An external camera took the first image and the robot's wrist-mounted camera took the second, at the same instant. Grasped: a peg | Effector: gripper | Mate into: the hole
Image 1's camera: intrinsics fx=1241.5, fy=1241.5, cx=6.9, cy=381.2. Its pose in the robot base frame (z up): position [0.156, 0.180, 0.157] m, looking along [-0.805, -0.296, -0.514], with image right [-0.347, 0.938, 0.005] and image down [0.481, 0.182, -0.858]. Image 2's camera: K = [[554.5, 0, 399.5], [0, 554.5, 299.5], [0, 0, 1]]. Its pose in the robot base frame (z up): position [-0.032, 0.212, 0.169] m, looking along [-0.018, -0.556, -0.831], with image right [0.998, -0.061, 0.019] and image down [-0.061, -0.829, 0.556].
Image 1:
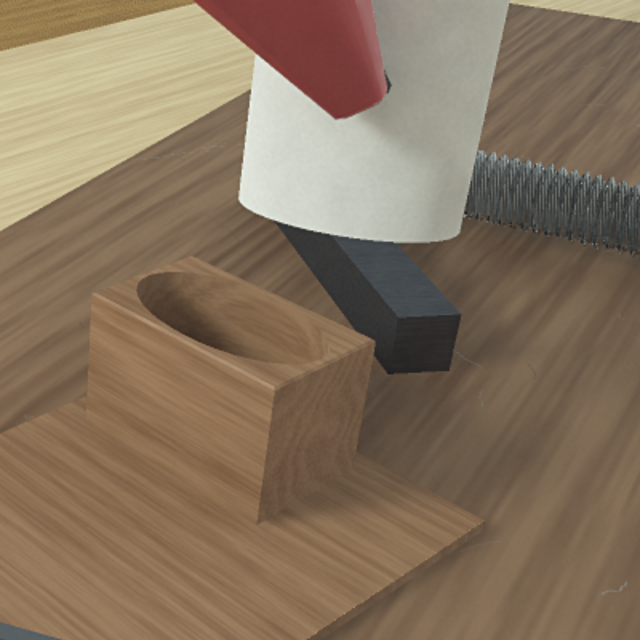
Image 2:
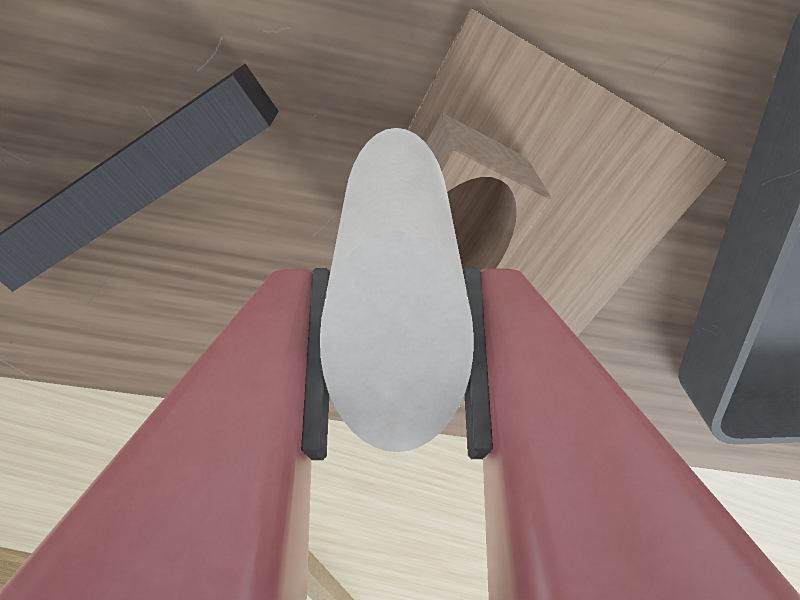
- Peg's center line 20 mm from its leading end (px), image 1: (366, 88)
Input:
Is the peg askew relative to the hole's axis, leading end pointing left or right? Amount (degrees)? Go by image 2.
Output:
Right, 1°
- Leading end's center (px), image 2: (396, 224)
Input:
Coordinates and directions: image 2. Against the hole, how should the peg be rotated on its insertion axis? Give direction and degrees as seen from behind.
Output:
Clockwise 27°
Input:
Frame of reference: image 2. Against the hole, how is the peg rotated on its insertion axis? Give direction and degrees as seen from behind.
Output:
Anticlockwise 27°
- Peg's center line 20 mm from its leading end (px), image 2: (396, 282)
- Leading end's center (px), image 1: (346, 213)
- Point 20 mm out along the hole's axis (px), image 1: (241, 198)
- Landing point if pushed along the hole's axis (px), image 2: (395, 191)
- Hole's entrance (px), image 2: (454, 251)
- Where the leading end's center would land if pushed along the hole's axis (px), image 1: (333, 298)
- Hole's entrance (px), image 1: (229, 314)
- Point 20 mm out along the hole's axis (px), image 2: (465, 303)
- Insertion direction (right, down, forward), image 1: [0.00, 0.86, 0.51]
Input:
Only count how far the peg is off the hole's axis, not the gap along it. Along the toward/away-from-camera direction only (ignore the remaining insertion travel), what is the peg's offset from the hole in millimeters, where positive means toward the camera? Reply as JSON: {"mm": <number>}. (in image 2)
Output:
{"mm": 15.7}
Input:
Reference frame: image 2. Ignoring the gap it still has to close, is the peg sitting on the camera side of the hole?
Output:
Yes
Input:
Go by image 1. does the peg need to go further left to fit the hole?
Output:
yes
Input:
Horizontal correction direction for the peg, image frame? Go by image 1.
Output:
left
